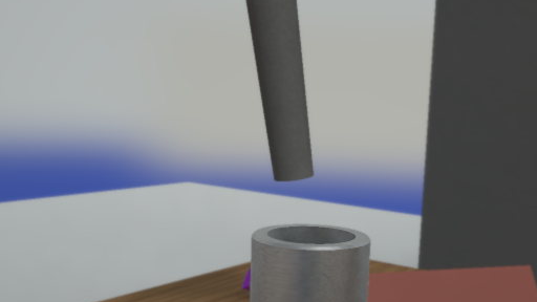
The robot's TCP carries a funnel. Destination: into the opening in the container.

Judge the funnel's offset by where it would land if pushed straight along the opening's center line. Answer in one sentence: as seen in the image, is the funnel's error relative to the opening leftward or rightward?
Its error is leftward.
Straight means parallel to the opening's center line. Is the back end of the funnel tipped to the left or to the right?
left
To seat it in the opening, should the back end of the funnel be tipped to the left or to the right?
right
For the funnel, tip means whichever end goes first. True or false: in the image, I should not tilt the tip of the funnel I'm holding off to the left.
False
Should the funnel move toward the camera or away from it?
toward
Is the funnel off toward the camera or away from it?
away
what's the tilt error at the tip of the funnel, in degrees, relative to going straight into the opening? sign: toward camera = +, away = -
-3°
